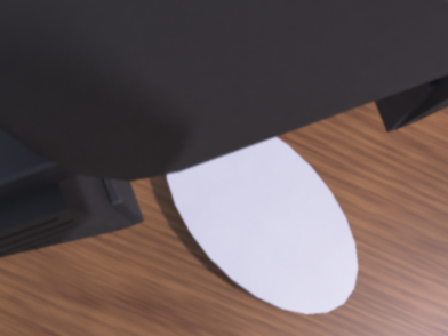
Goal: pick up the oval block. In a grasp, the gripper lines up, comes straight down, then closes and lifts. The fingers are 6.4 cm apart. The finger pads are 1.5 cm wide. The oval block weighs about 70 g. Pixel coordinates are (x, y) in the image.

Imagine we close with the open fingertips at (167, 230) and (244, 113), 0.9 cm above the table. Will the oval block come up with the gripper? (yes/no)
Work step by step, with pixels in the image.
Way in: clear.
The fingers overlap it by 0.7 cm from their tips.
Width at the pads: 5.2 cm
Once gripped, the pads press on it about 20° from head-on.
Weight: about 70 g
Center of mass: (259, 214), 3.1 cm horizontally from the middle of where it's gripped
The pads can hold that.
Answer: yes
